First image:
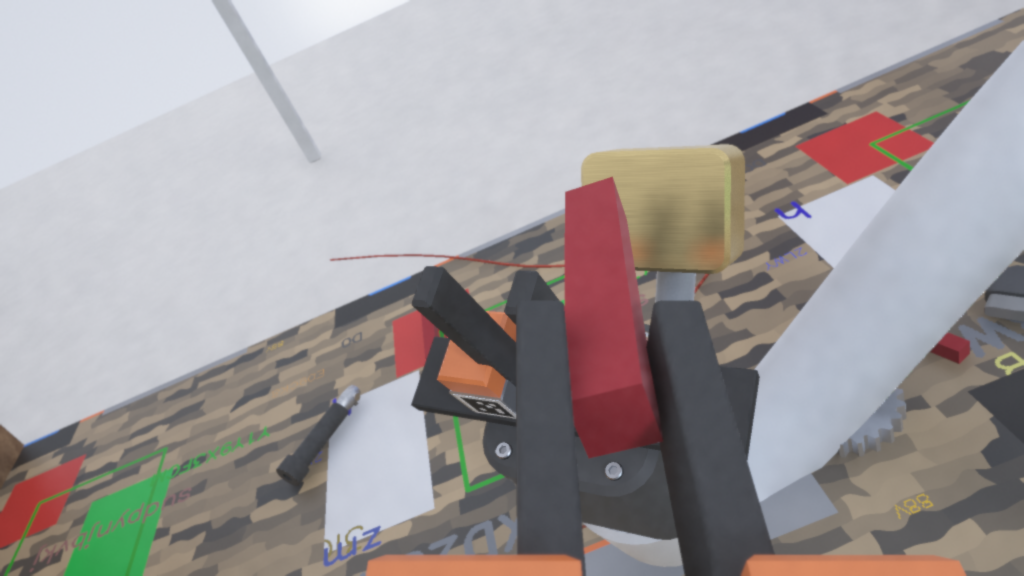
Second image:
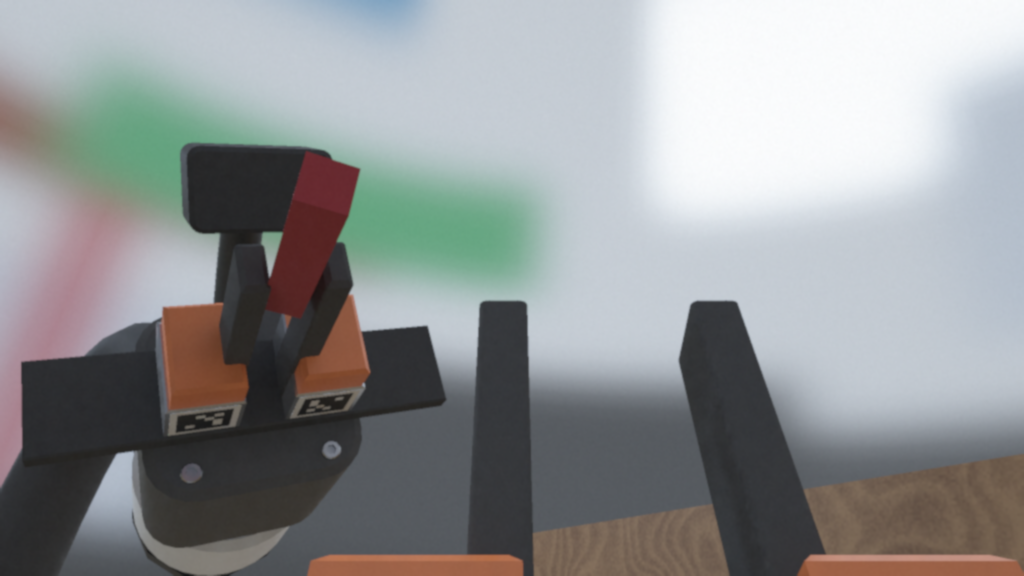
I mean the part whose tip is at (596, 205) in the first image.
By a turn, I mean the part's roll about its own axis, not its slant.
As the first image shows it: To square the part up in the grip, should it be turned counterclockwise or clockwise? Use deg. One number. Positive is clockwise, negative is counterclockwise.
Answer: +21
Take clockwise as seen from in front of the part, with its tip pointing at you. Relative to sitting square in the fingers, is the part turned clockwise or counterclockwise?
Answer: clockwise
